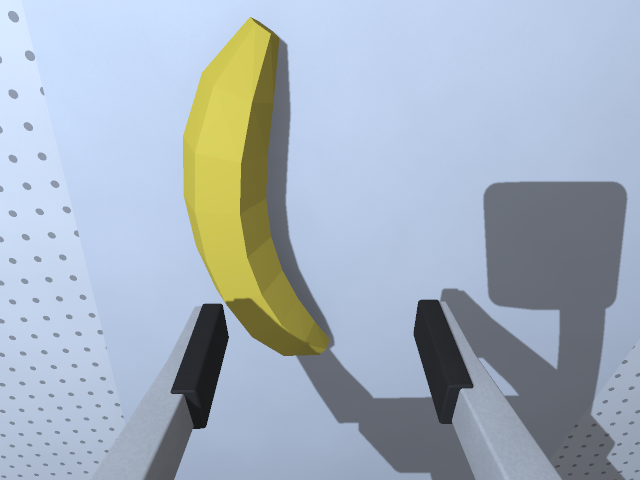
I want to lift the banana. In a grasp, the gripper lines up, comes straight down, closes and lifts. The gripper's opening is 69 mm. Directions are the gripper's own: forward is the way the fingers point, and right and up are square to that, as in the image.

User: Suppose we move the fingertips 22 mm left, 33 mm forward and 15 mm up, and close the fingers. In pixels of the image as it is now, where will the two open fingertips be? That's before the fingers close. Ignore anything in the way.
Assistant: (184, 239) and (350, 236)

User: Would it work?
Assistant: Yes.
